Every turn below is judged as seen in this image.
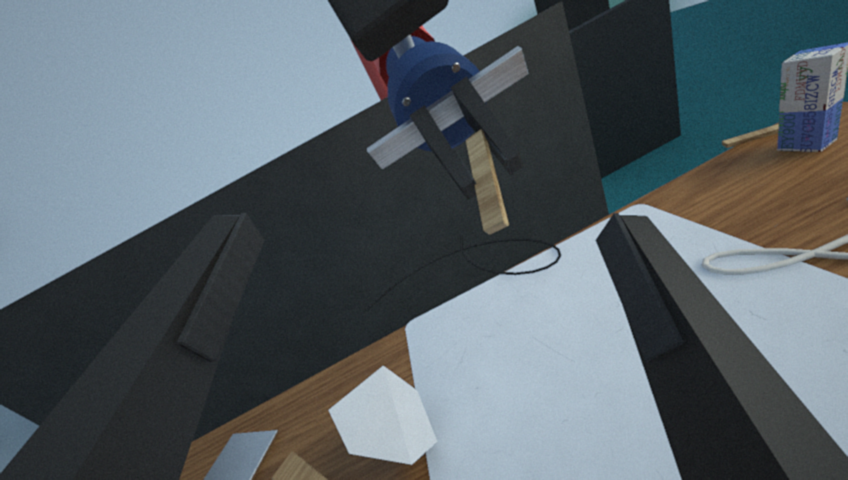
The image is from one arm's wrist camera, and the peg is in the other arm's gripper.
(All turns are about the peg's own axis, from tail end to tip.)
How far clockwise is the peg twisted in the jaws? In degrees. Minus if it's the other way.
-15
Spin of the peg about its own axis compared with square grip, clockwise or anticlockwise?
Anticlockwise
